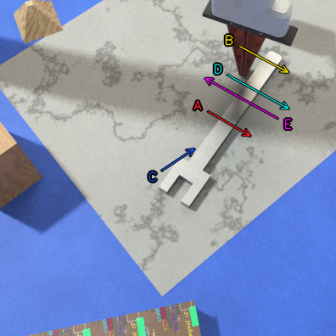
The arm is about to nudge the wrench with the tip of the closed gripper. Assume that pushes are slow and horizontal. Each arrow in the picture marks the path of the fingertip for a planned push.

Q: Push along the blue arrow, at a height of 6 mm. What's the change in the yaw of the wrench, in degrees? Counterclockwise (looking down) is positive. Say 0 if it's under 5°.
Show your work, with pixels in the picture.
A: The push goes from [161, 170] to [193, 149].
In the picture, it goes mostly right.
The center of mass is at [223, 129].
The push's line passes through the center of mass.
Pushing right, through the center of mass, slides it with almost no turn.
Answer: 0
